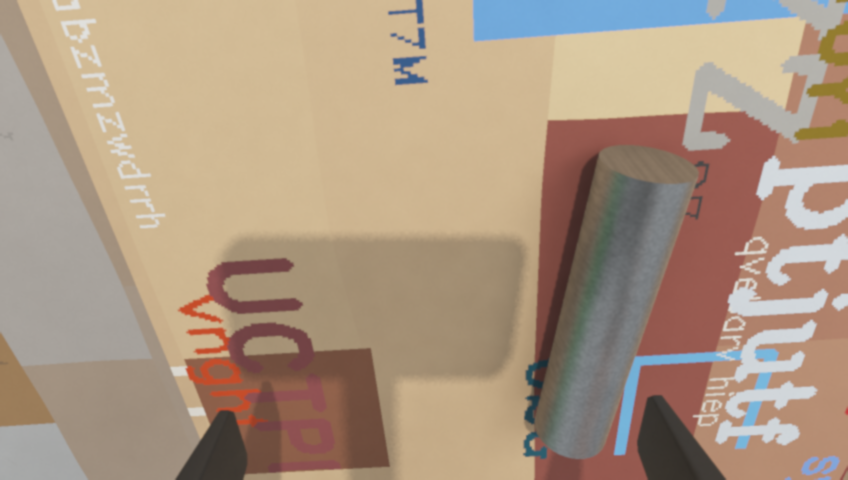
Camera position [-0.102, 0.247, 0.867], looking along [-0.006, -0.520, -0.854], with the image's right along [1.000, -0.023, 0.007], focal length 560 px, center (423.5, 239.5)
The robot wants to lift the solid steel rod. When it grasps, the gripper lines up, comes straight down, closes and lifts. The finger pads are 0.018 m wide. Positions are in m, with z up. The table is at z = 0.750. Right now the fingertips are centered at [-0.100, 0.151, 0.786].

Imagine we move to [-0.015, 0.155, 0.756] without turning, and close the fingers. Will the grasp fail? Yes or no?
Yes

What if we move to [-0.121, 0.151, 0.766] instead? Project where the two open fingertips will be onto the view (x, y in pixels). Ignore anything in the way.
[178, 369] and [527, 357]

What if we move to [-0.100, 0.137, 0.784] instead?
[254, 470] and [628, 457]

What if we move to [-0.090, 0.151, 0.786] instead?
[286, 432] and [688, 418]

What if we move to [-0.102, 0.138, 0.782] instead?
[245, 457] and [614, 445]
